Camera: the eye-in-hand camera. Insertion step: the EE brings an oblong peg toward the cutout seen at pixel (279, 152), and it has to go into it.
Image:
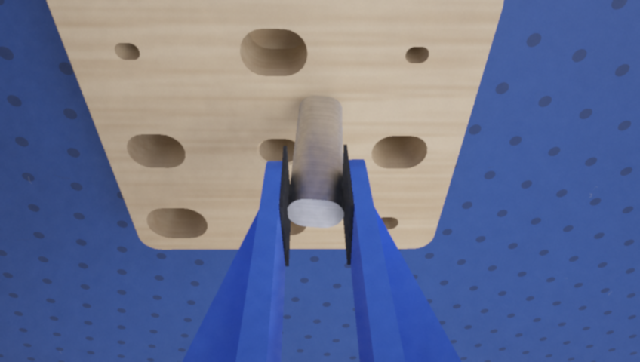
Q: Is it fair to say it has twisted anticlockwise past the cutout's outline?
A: No
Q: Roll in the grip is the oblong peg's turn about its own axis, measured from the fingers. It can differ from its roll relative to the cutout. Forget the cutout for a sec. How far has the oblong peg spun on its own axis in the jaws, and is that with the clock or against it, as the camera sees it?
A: 6 degrees with the clock
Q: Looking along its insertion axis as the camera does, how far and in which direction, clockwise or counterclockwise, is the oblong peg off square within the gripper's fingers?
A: It's 6° clockwise off square in the fingers.
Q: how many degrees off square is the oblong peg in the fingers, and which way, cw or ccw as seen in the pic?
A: 6° cw
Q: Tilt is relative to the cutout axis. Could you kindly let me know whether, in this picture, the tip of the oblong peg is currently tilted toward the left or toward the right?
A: The tip is tilted toward the right.
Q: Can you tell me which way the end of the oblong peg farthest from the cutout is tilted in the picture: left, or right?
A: Left
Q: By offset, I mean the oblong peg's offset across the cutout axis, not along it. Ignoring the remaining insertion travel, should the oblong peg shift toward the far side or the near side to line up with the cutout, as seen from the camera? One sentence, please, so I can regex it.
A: It should shift toward the far side.
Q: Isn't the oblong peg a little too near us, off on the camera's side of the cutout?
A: Yes
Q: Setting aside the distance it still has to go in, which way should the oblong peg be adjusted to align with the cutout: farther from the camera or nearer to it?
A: Farther
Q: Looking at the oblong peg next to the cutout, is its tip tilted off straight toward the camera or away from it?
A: Its tip is tilted off toward the camera.
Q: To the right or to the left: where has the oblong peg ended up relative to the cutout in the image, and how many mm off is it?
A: To the right, 13.2 mm
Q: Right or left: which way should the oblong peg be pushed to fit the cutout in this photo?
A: It should be pushed to the left.
